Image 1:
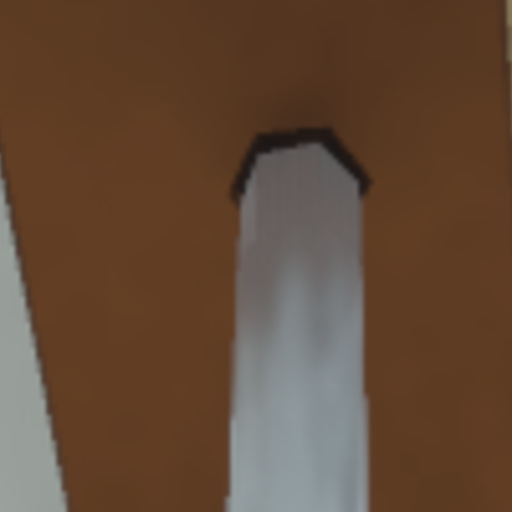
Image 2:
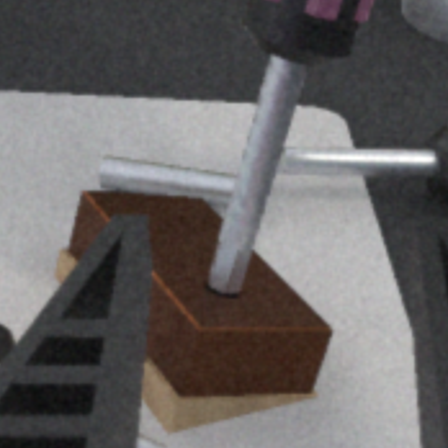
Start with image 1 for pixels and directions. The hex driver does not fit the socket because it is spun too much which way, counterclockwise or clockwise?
counterclockwise
